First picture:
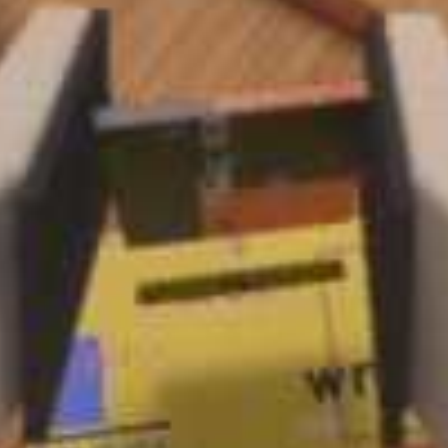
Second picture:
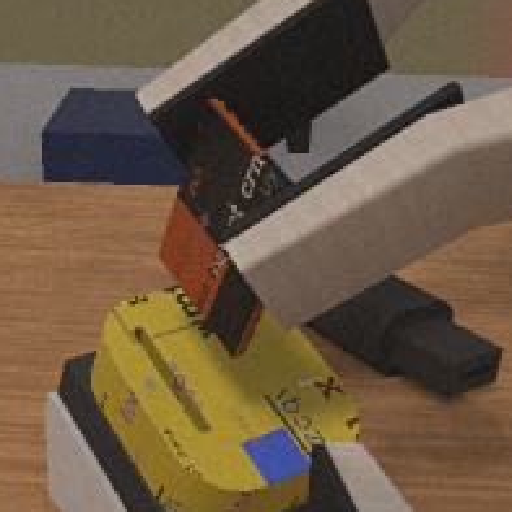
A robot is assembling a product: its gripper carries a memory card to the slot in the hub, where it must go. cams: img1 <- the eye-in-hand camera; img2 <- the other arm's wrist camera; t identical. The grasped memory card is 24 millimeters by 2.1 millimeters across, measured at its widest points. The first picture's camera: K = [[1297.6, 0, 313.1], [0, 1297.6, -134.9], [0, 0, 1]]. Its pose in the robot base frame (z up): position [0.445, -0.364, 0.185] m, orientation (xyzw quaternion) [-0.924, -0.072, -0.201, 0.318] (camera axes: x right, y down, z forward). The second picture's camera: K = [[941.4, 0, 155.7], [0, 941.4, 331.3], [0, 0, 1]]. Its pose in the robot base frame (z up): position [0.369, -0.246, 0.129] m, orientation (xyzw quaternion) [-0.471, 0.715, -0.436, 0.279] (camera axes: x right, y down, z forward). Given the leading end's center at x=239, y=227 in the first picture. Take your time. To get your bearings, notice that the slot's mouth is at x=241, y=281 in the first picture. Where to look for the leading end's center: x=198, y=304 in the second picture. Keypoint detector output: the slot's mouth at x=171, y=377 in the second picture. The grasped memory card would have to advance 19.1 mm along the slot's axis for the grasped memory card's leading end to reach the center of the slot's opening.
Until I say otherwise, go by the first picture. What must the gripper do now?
It's lined up and straight, so push it straight in.

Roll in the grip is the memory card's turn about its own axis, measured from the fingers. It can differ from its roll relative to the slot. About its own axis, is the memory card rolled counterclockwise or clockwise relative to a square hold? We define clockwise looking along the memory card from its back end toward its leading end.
Counterclockwise
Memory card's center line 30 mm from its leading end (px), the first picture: x=233, y=112
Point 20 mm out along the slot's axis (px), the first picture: x=238, y=224
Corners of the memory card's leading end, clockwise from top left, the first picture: x=125, y=231, x=348, y=203, x=351, y=222, x=126, y=250
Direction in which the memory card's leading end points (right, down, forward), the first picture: [-0.03, 0.56, 0.83]
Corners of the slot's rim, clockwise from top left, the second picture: x=132, y=330, x=144, y=327, x=212, y=427, x=200, y=432
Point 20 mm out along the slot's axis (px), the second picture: x=200, y=301
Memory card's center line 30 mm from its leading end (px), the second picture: x=253, y=160
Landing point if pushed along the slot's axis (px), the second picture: x=171, y=377
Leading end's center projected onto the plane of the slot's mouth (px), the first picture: x=241, y=281

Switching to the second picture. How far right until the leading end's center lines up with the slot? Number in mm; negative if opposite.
0
